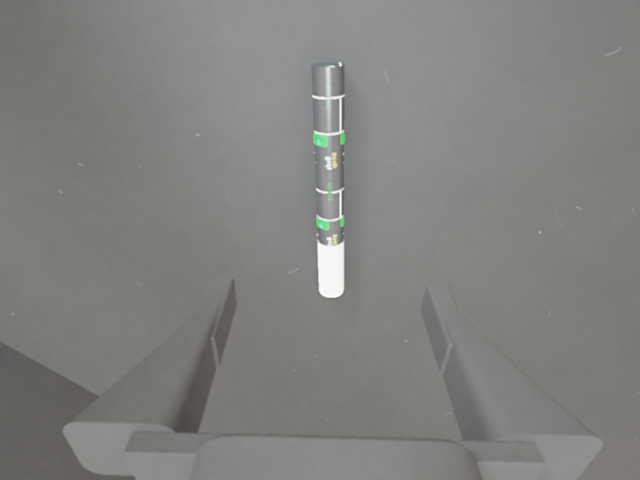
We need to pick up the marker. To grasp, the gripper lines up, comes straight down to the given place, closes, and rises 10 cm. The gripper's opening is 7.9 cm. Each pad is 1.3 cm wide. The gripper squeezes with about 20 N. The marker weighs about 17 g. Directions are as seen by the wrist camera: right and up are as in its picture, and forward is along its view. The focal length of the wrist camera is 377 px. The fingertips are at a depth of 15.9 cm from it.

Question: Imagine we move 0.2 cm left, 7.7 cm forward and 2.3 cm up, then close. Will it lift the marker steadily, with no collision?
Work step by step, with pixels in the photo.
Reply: Open fingertips: (260, 238) and (386, 242)
Their height above the table: 0.8 cm
Way in: clear.
The fingers overlap it by 0.8 cm from their tips.
Width at the pads: 1.5 cm
Once gripped, the pads press on it head-on.
Weight: about 17 g
Center of mass: (330, 196), 3.0 cm horizontally from the middle of where it's gripped
The pads can hold that.
Answer: Yes.
